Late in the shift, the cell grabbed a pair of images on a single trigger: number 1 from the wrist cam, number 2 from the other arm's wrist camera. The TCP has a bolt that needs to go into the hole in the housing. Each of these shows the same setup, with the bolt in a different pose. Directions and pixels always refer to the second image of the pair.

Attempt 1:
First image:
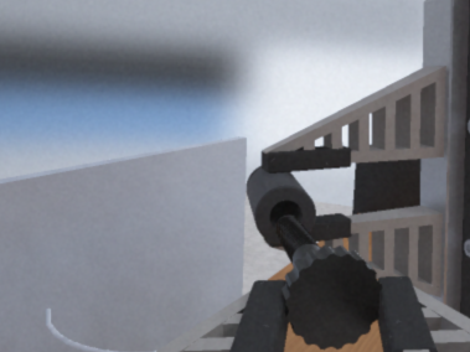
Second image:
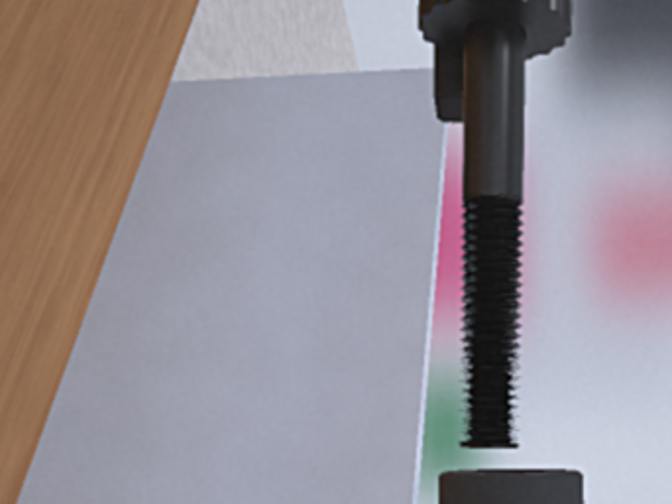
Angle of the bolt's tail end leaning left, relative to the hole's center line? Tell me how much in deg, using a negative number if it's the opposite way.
-1
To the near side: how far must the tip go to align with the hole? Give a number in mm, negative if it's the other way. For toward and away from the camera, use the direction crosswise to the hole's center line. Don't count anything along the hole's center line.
-0.1
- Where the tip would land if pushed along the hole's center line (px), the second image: [489, 471]

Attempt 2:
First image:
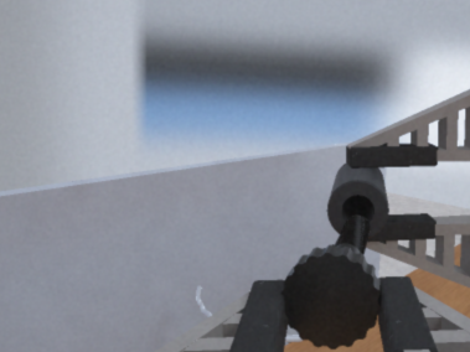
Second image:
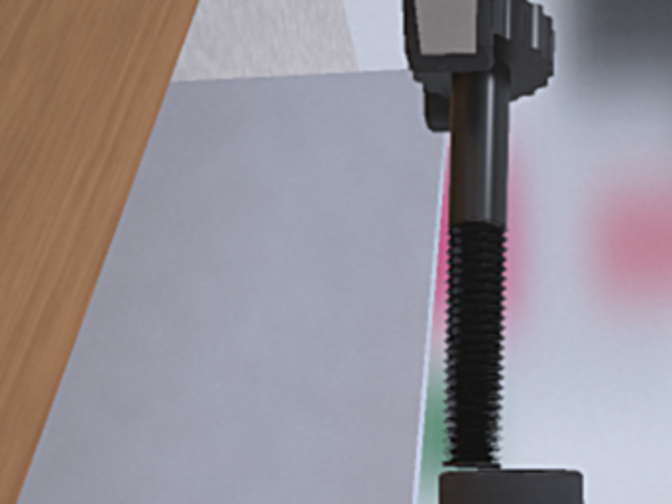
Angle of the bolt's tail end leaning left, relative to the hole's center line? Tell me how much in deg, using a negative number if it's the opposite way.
-2
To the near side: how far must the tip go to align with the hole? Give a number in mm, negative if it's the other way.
0.2
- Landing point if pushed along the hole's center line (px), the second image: [471, 471]

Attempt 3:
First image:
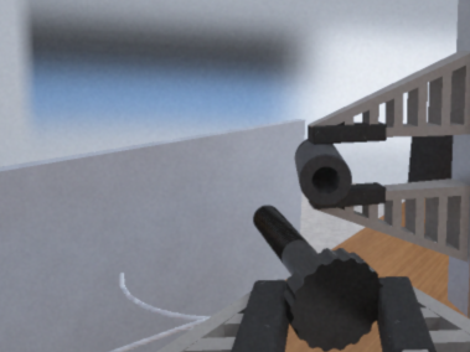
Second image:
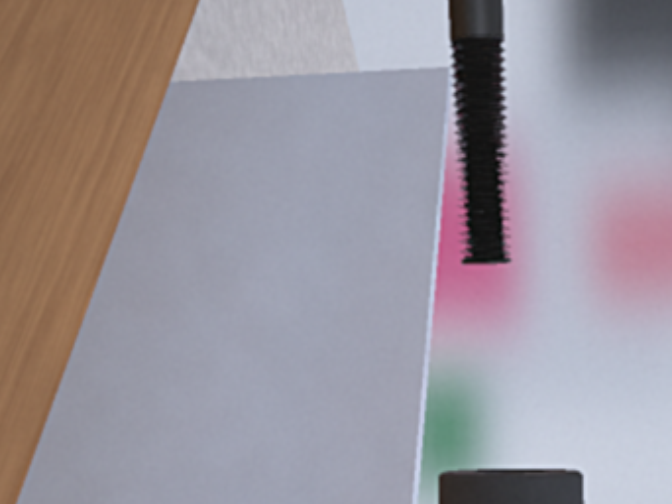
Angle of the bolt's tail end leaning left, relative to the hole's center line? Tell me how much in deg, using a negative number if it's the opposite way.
2
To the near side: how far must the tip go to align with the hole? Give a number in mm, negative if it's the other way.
15.1
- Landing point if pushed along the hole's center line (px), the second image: [488, 465]

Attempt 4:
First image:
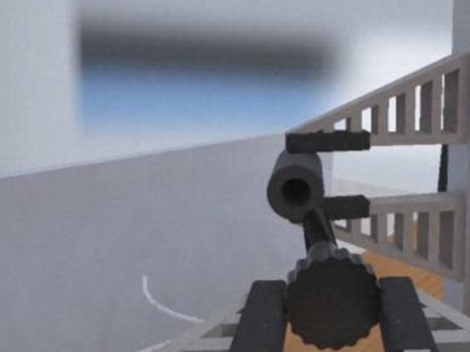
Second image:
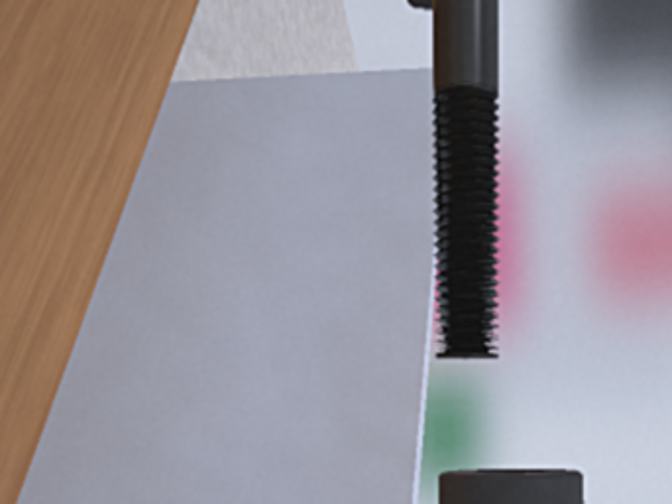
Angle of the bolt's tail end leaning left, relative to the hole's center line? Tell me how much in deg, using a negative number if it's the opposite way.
0
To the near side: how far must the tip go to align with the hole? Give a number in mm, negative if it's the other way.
-4.5
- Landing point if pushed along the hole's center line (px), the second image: [468, 474]

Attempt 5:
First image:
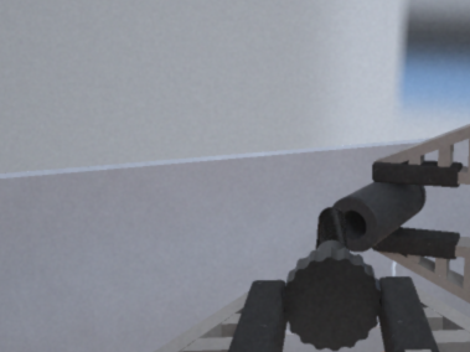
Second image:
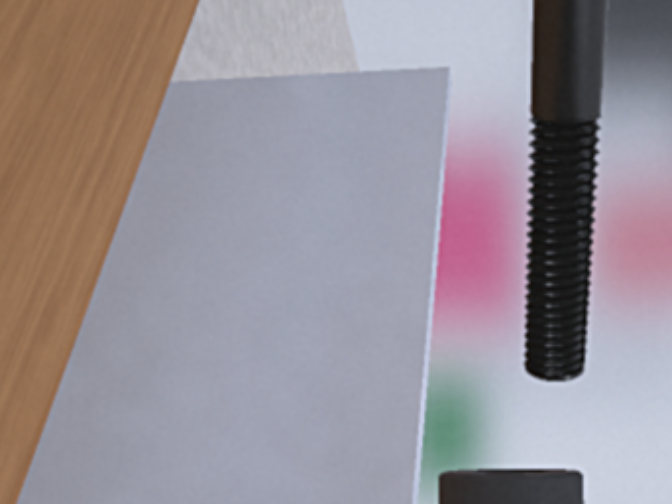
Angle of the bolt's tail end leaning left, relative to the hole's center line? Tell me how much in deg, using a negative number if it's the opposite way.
-2
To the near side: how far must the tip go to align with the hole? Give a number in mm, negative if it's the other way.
0.4
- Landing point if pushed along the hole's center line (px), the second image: [555, 470]
